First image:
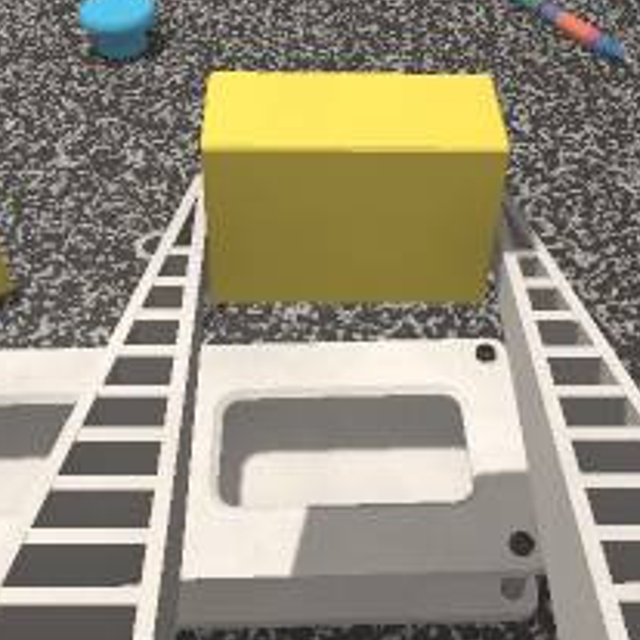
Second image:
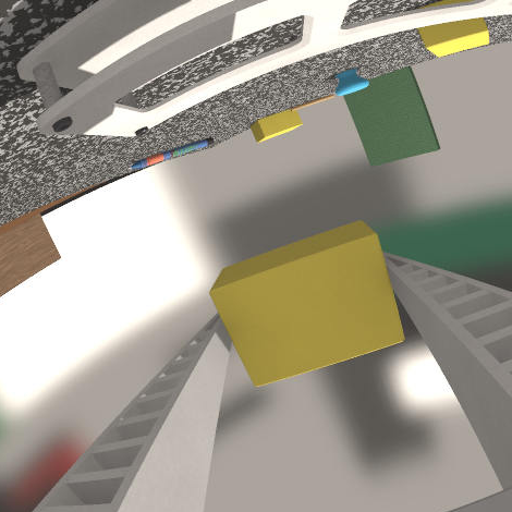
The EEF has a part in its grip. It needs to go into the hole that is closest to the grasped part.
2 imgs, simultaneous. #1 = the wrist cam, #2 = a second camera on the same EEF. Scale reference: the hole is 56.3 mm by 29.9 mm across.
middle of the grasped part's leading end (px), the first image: (346, 262)
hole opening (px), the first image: (344, 443)
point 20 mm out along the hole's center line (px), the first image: (343, 385)
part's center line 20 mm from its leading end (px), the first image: (350, 176)
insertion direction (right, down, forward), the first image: [0.01, 0.76, 0.65]
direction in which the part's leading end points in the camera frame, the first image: [-0.03, 0.76, 0.65]
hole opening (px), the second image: (213, 69)
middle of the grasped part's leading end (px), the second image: (290, 252)
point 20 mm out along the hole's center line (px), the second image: (239, 128)
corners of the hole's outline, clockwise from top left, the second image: (107, 109), (307, 15), (303, 47), (147, 117)
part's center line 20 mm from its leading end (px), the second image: (312, 310)
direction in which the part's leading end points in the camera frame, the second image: [-0.34, -0.86, -0.39]
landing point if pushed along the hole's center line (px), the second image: (209, 67)
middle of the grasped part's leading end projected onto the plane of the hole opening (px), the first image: (346, 457)

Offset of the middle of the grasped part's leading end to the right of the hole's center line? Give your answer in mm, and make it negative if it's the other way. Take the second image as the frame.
-0.7

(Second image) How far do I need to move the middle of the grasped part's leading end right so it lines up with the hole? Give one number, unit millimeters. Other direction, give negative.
0.7

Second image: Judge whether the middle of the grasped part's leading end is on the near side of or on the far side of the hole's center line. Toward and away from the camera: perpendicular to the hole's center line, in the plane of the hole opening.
near side

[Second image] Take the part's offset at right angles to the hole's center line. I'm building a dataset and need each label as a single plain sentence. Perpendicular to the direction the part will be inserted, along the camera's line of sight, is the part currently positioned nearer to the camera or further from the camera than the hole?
It is positioned nearer to the camera.

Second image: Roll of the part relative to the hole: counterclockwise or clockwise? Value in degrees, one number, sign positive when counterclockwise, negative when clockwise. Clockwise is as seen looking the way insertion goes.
0.0

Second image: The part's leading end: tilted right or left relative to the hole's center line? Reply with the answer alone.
right

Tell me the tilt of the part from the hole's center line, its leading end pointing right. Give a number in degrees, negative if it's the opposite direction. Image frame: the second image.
2.2
